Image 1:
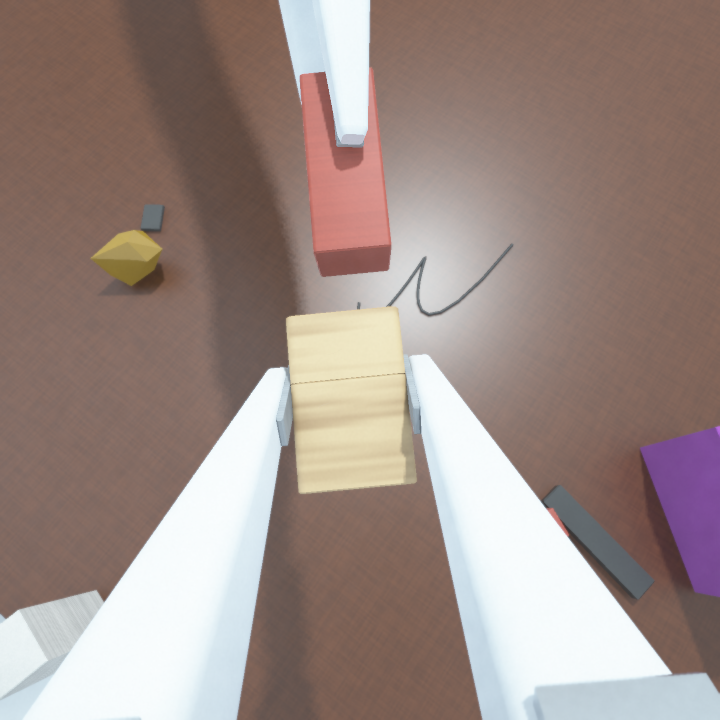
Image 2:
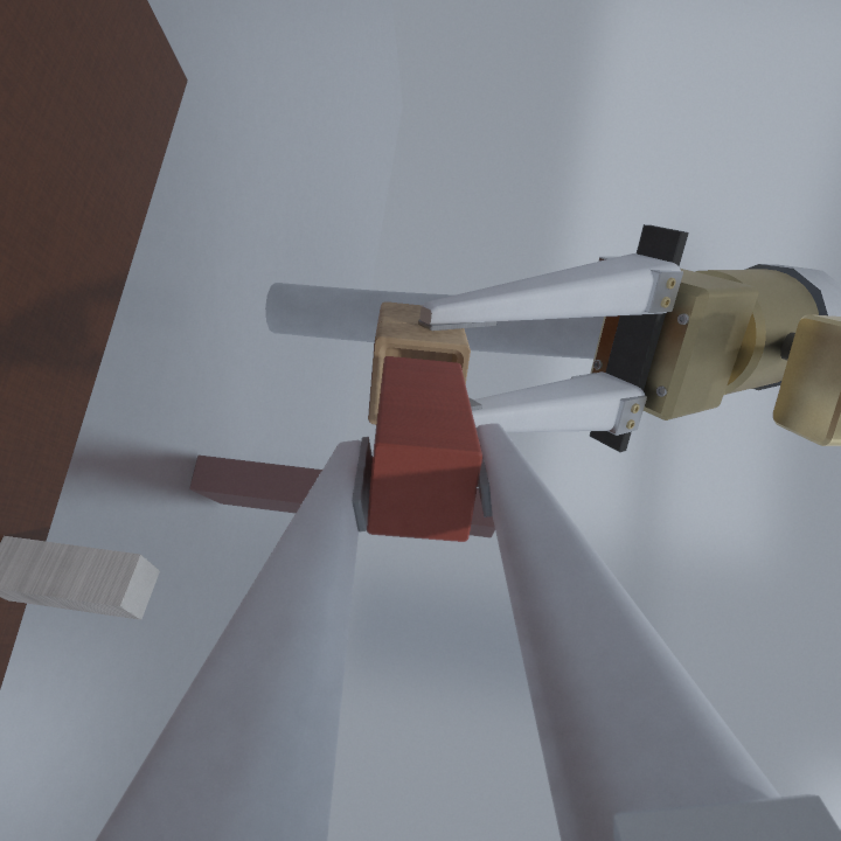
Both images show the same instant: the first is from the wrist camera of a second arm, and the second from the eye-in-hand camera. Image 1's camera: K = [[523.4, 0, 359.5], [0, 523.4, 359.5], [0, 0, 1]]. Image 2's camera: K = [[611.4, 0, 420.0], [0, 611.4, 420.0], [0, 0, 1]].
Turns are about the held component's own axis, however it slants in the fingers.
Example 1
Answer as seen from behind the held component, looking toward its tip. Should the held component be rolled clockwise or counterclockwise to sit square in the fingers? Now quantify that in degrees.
13.5 deg counterclockwise

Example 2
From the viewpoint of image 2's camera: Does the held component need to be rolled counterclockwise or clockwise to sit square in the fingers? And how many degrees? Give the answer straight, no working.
13.5 deg counterclockwise

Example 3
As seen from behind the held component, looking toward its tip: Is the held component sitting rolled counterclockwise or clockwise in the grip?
Clockwise
